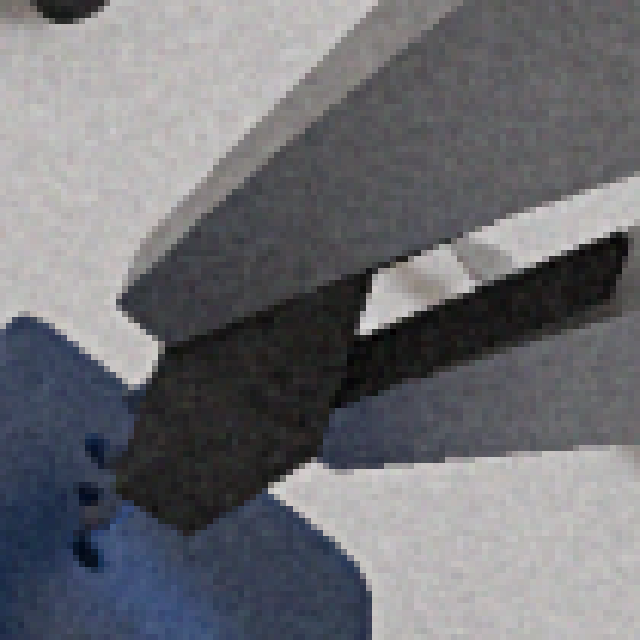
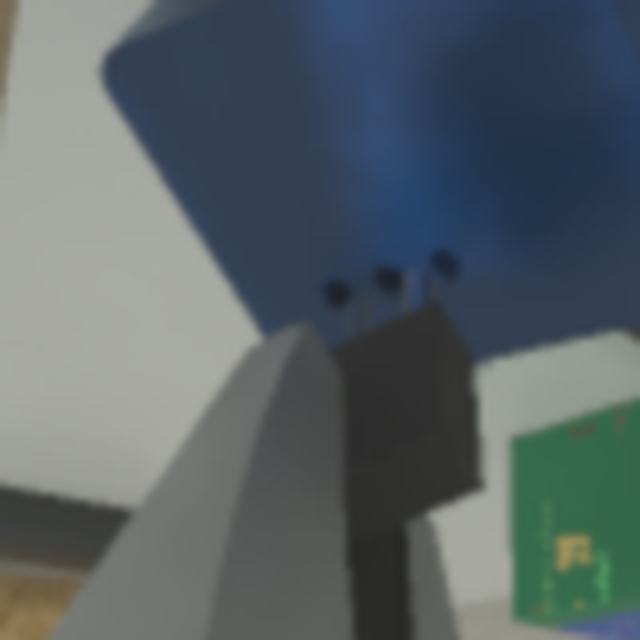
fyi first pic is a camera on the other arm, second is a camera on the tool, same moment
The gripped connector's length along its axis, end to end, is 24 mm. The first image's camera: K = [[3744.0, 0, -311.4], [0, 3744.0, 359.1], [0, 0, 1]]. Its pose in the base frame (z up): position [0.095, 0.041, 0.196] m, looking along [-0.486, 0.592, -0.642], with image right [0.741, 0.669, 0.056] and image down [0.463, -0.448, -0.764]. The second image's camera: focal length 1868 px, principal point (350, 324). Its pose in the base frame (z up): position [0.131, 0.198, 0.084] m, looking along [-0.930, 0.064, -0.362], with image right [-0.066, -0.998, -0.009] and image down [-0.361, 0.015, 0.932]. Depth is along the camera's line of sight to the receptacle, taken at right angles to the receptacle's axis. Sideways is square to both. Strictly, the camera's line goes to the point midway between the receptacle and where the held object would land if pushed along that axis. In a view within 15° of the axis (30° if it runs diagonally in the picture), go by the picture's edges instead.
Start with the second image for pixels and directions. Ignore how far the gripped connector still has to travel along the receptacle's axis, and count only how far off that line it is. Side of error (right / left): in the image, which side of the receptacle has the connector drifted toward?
Left
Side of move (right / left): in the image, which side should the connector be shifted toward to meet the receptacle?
Right
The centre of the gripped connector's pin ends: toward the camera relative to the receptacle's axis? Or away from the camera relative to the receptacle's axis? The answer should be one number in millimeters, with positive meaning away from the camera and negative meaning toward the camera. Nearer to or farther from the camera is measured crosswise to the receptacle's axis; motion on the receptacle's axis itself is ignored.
1.9
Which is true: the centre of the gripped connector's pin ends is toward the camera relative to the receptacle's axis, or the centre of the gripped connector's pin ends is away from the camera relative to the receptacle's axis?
Away
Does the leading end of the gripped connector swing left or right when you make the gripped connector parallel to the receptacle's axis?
Right
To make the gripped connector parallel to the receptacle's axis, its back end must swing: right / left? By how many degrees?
Left, 17°
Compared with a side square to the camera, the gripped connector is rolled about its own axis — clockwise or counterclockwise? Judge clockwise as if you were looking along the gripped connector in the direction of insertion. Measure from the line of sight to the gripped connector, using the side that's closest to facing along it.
Counterclockwise
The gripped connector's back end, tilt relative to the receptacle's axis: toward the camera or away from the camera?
Toward
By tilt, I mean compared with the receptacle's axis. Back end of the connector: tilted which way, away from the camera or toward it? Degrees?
Toward the camera, 11°
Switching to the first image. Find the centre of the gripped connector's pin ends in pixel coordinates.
(114, 461)
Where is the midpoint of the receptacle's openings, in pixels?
(94, 500)
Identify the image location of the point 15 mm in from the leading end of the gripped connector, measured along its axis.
(237, 378)
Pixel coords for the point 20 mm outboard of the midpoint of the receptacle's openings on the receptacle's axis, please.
(305, 339)
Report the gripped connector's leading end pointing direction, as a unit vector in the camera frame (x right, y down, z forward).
[-0.43, 0.37, 0.82]
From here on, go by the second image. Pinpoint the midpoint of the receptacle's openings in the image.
(388, 281)
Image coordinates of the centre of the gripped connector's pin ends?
(359, 306)
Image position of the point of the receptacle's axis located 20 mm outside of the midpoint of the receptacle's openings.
(293, 446)
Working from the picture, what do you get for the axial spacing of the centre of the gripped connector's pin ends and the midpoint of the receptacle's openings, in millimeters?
2.1 mm
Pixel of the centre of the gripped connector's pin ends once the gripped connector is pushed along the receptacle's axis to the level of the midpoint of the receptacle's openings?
(368, 290)
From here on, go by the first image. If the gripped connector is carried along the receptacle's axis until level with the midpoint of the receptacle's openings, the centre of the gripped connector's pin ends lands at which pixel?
(93, 477)
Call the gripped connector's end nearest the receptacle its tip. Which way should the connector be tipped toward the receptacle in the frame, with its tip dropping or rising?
dropping
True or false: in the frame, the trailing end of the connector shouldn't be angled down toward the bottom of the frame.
True
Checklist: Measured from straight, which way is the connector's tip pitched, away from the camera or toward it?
The tip is pitched 20° away from the camera.
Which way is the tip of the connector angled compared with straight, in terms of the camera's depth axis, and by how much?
Away from the camera, 20°
